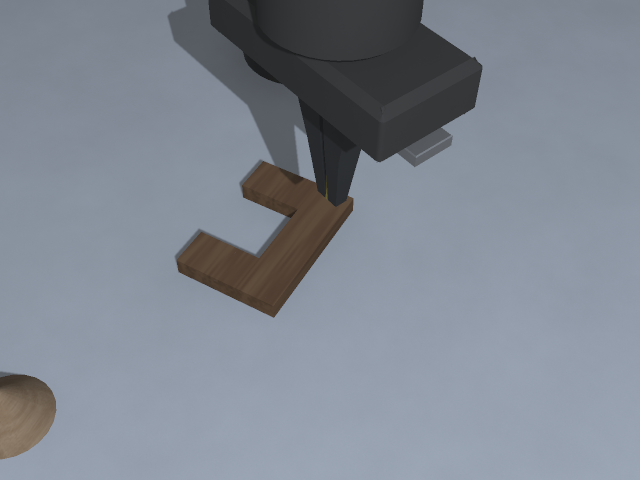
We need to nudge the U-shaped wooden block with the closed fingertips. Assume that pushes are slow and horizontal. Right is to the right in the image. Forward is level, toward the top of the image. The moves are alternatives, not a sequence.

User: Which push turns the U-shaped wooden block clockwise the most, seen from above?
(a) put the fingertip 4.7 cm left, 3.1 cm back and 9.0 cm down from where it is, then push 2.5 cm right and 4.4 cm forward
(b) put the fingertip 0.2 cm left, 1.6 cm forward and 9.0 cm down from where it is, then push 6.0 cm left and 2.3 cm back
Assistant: (b)
